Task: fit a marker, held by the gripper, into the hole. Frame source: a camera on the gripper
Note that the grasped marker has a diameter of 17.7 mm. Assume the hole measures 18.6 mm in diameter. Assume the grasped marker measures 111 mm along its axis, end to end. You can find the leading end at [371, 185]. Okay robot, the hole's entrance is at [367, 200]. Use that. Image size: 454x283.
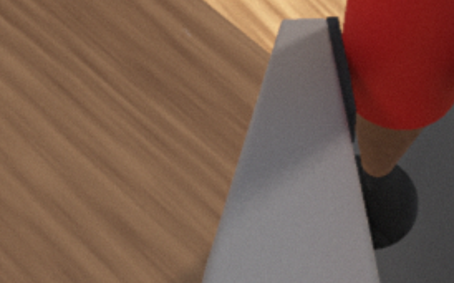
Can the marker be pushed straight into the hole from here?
Yes. It's lined up and straight, so guide it straight in.
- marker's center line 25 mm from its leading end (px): [388, 116]
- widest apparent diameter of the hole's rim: 103 px
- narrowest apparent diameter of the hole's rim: 94 px
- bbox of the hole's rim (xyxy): [316, 154, 418, 249]
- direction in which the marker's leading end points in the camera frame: [-0.08, 0.58, 0.81]
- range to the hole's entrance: 17.5 cm
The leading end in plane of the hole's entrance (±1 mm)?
no
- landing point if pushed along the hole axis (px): [367, 201]
